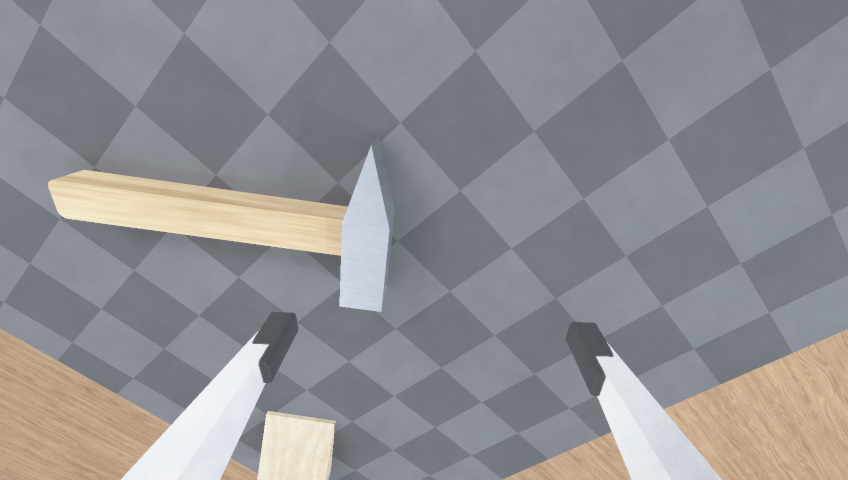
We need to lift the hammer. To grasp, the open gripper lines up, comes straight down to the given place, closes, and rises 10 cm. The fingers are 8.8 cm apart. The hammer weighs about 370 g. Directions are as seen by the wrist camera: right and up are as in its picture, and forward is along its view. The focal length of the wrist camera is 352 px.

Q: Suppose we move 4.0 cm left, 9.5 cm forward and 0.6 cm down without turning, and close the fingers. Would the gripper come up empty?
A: No

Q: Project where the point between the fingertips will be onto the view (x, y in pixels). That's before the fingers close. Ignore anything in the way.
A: (361, 297)

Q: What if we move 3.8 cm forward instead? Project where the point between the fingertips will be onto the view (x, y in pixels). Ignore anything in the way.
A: (429, 304)

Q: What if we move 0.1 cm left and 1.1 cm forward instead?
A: (427, 318)

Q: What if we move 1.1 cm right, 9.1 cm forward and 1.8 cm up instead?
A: (446, 257)

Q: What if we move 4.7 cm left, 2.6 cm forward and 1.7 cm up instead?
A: (313, 266)
